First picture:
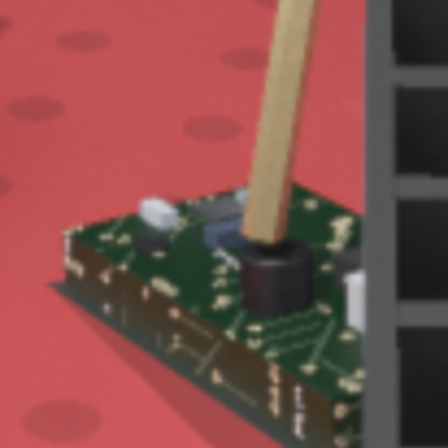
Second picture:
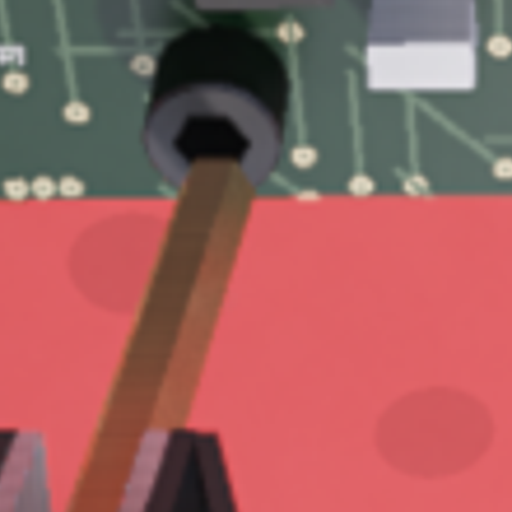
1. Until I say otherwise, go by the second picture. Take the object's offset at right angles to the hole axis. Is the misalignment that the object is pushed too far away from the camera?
Yes
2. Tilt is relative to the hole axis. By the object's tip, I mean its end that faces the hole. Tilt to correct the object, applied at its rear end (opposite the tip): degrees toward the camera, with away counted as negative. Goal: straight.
-13°
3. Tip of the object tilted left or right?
Right
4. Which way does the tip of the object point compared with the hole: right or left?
Right
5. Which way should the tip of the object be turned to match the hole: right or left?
Left
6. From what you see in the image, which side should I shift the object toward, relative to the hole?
The left
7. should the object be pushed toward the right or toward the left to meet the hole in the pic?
toward the left
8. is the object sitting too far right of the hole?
yes
